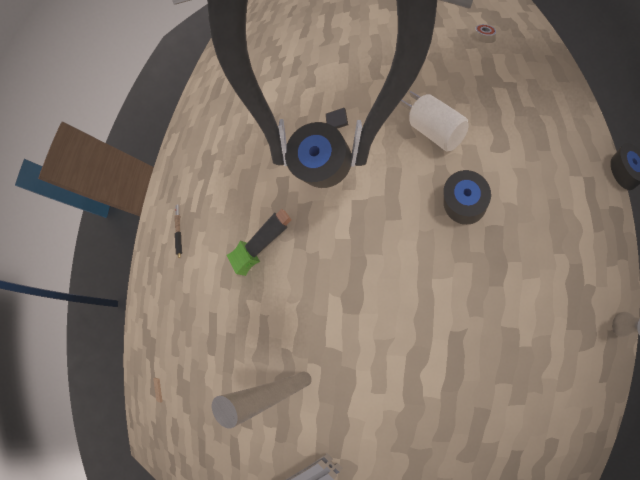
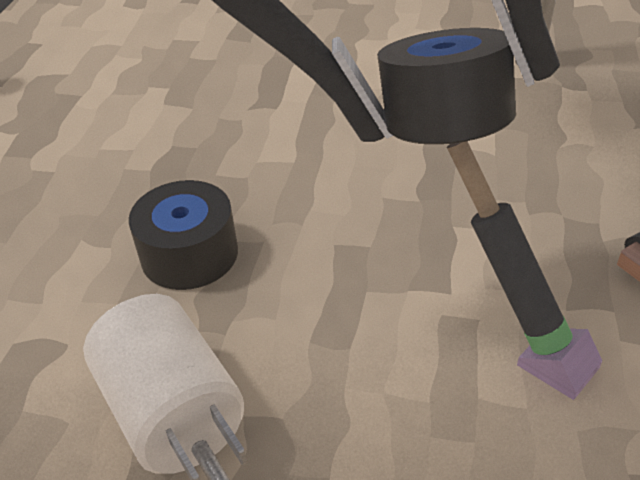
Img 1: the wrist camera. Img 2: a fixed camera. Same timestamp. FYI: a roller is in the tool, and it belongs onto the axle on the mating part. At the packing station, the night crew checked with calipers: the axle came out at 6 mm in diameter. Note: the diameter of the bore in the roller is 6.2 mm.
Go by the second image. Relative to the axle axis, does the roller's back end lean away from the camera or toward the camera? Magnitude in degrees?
toward, 10 degrees

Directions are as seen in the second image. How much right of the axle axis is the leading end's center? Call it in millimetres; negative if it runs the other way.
1.1

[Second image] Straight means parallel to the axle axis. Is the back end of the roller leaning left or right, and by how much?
Right, 19°

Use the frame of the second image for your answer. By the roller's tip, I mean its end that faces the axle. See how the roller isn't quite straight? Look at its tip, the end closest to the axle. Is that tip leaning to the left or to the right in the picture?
Left
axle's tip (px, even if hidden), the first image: [325, 162]
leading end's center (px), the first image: [324, 160]
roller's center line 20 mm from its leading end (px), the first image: [314, 151]
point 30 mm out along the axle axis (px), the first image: [330, 154]
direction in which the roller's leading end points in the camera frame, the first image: [0.27, -0.02, 0.96]
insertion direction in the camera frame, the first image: [-0.08, -0.13, 0.99]
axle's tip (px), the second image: [456, 142]
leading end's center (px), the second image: [450, 121]
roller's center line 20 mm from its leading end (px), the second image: [444, 49]
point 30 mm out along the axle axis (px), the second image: [409, 45]
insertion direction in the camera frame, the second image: [0.47, 0.85, 0.25]
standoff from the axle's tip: 6.4 mm
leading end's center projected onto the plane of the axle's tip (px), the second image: [460, 141]
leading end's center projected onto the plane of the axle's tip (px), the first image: [323, 162]
